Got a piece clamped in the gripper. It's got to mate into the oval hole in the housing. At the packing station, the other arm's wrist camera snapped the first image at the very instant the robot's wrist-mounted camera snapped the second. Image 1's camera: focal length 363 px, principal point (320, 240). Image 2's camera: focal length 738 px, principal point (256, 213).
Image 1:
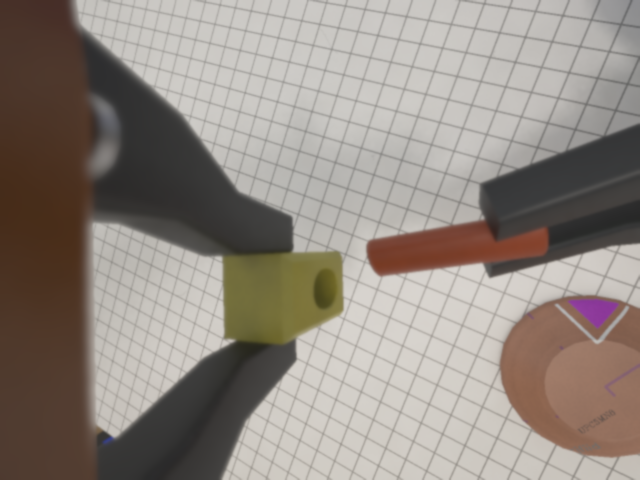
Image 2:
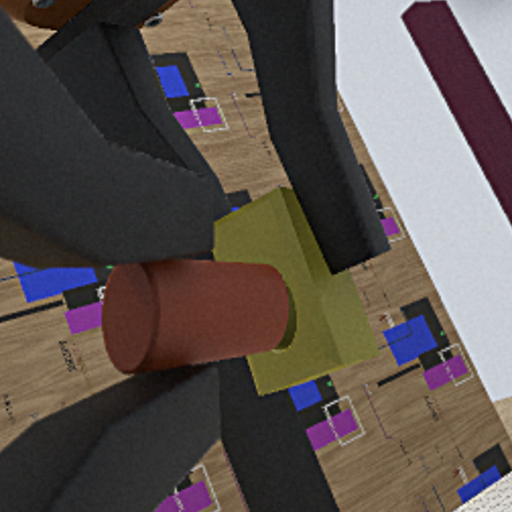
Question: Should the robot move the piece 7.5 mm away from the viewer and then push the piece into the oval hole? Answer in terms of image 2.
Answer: Not yet. Swing the piece's rear end 8° away from the viewer, pivoting on its leading end. Turn it 22° anticlockwise, as seen from its rear end. Then make that move, and slide it straight in.

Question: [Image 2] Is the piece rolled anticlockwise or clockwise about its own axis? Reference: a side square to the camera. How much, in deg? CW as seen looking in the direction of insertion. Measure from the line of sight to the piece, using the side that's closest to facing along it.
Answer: 5° clockwise

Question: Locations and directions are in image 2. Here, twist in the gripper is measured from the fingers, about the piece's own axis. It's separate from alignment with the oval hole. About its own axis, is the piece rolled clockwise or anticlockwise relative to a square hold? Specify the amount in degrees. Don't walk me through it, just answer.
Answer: 1° clockwise

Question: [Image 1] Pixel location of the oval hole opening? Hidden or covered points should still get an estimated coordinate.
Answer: (326, 288)

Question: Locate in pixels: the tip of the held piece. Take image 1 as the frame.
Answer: (374, 258)

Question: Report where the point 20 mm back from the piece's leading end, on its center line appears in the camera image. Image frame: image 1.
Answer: (460, 245)

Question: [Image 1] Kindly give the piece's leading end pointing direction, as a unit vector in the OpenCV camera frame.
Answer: [-0.91, 0.17, 0.39]

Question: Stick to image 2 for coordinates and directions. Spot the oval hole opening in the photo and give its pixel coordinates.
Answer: (269, 307)

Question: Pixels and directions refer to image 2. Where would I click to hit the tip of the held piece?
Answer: (266, 307)

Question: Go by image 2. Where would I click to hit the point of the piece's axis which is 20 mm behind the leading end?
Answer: (200, 311)

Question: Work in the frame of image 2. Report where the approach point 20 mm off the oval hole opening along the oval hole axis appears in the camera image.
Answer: (198, 315)

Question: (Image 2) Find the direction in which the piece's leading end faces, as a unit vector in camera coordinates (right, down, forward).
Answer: [0.46, 0.09, 0.88]

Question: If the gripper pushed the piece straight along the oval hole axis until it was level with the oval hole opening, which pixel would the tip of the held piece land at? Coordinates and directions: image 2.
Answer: (305, 303)

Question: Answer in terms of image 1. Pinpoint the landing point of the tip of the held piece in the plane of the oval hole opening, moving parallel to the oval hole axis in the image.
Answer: (328, 259)
